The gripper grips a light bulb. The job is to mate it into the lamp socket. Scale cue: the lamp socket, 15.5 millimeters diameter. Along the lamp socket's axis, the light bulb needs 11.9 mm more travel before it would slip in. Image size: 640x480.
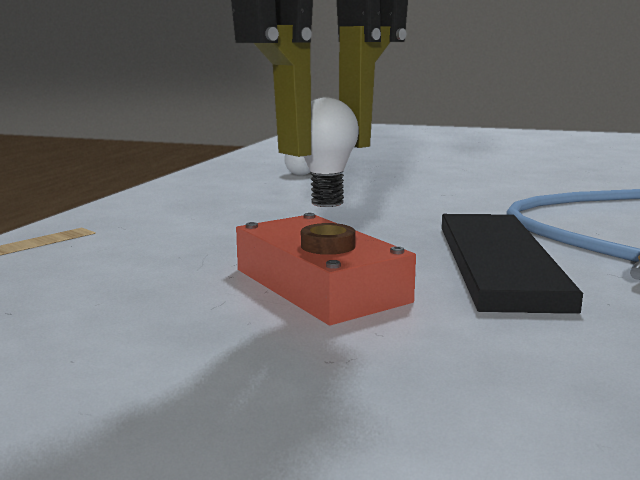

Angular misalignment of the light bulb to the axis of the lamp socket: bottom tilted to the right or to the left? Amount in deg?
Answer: 1 deg right
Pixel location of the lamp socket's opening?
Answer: (328, 230)
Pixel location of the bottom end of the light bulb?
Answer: (327, 203)
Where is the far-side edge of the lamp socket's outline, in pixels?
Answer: (328, 225)
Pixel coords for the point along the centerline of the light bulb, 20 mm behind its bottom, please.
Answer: (326, 155)
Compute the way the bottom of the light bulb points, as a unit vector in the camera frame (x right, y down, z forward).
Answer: [0.02, 0.95, 0.32]
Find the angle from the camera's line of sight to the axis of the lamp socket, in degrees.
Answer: 74
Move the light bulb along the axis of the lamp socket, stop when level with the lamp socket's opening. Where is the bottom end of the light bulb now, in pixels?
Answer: (327, 230)
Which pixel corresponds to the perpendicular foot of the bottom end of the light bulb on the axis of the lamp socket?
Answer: (328, 202)
